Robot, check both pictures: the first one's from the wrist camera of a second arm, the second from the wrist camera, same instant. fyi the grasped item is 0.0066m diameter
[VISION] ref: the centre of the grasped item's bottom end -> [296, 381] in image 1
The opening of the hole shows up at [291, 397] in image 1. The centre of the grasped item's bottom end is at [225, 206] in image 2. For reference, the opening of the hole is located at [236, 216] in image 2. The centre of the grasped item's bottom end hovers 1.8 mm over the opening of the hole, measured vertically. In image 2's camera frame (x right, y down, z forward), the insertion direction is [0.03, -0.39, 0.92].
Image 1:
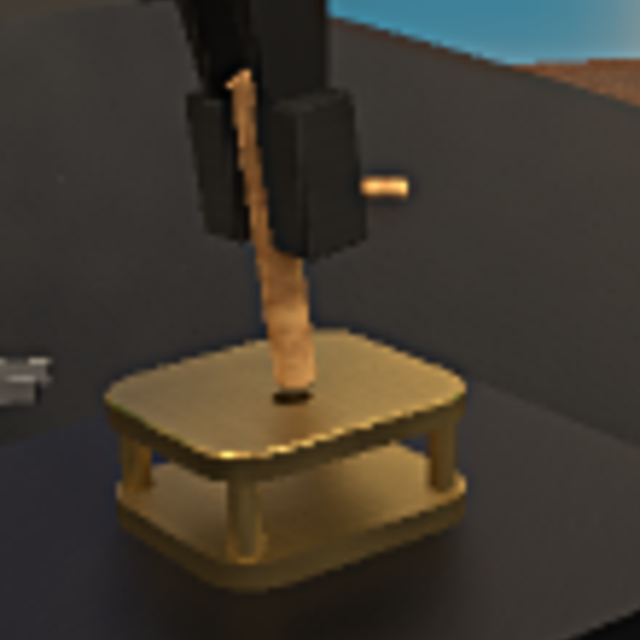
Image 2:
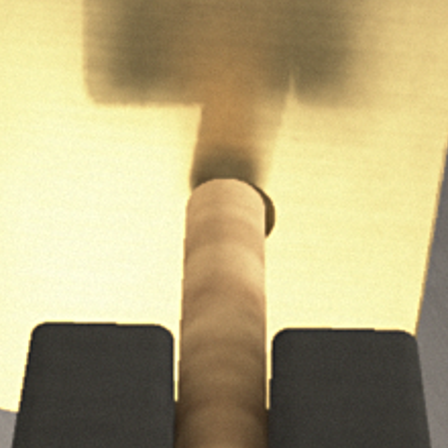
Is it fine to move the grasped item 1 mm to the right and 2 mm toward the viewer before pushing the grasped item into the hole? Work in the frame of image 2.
Not yet. That move goes the wrong way. Swing the grasped item's back end 6° toward the viewer, pivoting on its tip. Move the grasped item 1 mm to the right and 2 mm away from the viewer. Then push it straight in.
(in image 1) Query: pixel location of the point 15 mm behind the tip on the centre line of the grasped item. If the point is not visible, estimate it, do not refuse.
[283, 292]
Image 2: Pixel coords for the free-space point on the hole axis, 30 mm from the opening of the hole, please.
[239, 443]
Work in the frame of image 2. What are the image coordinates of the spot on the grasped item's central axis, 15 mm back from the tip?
[223, 326]
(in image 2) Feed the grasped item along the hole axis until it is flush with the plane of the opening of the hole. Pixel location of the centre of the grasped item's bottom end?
[225, 195]
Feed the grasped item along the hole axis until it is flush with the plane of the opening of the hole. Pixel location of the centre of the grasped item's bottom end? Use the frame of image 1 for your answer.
[297, 392]
